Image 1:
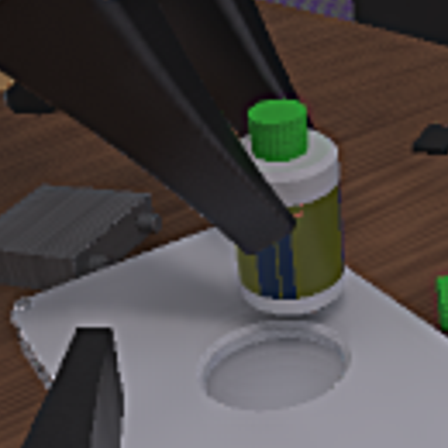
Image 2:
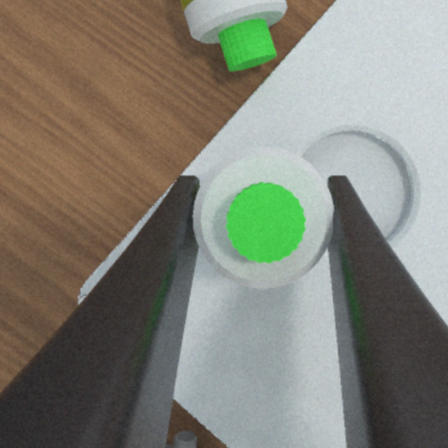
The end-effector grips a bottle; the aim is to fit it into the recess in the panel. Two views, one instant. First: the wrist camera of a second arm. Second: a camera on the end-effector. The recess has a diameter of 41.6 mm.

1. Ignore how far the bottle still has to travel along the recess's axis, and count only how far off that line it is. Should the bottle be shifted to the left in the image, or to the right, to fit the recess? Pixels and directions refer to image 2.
It should be shifted to the right.

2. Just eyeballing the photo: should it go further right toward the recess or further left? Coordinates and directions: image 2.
It should go further right.
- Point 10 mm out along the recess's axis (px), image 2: [356, 196]
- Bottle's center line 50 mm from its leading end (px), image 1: [279, 144]
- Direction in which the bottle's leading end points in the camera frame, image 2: [-0.06, 0.06, 1.00]
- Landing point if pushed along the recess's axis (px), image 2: [260, 201]
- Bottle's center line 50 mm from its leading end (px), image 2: [264, 218]
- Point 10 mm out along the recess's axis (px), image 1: [268, 333]

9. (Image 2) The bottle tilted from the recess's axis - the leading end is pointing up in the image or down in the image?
Down

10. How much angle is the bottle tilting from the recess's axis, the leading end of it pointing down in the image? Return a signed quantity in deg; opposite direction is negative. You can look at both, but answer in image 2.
3.5
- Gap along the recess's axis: 6.7 mm
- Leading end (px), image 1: [293, 288]
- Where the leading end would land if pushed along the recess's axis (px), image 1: [295, 306]
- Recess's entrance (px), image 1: [273, 362]

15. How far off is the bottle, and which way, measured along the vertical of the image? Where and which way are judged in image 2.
2.8 mm toward the bottom
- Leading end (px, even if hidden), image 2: [259, 204]
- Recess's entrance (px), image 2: [352, 193]
